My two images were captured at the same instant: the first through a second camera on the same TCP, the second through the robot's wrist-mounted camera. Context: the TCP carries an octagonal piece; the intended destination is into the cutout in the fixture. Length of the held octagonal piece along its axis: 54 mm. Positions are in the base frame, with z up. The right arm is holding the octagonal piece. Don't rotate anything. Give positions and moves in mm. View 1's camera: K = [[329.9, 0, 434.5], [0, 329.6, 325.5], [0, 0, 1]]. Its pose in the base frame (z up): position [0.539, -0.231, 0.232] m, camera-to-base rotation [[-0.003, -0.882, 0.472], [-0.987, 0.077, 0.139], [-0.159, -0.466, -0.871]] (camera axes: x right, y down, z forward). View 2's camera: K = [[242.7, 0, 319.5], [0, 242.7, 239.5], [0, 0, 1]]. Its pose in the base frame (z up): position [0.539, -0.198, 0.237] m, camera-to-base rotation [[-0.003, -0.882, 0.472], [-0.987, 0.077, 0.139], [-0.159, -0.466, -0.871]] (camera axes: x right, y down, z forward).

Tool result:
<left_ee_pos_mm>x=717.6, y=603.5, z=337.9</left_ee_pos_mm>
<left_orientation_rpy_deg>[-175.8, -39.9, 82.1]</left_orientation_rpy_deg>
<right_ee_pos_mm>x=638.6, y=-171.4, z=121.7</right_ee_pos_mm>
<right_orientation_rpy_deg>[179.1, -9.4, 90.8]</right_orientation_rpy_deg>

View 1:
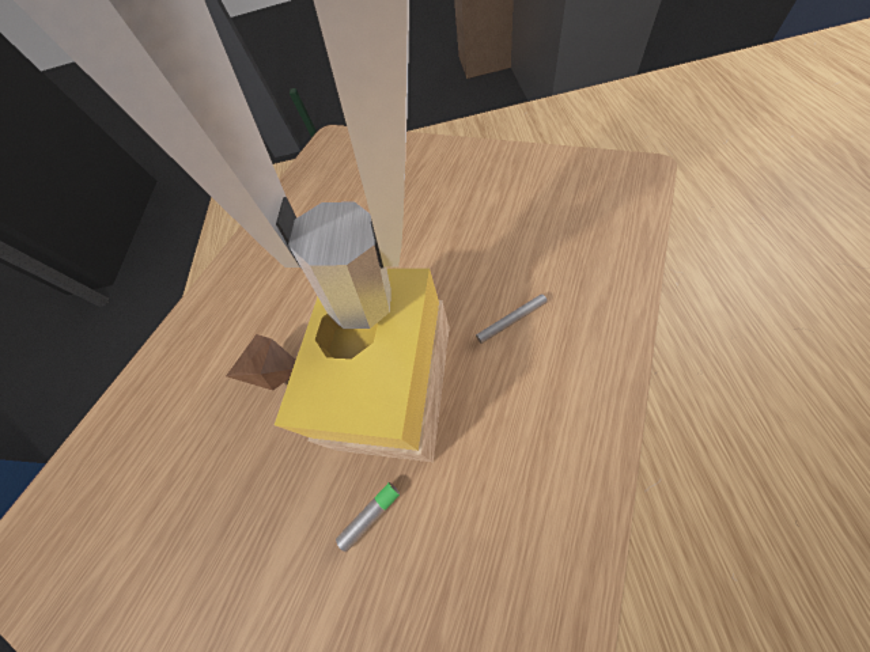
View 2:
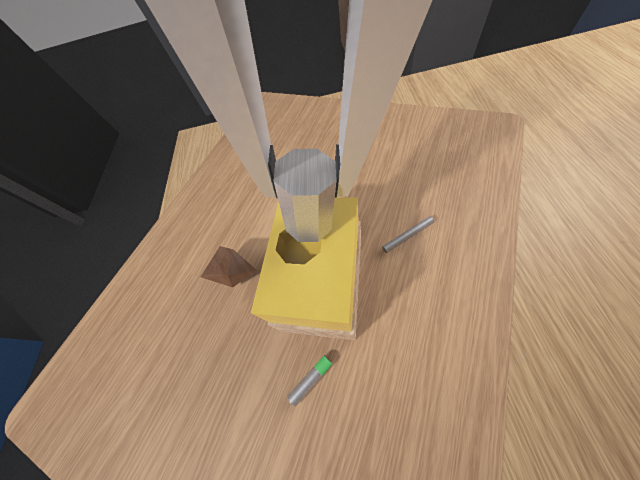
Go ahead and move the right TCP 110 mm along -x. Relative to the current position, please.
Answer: x=-110.0, y=0.0, z=0.0
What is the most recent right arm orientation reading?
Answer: [179.1, -9.4, 90.8]
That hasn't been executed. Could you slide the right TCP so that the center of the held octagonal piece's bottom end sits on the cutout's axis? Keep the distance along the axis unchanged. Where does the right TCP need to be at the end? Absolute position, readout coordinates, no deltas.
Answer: x=625.2, y=-162.8, z=121.7
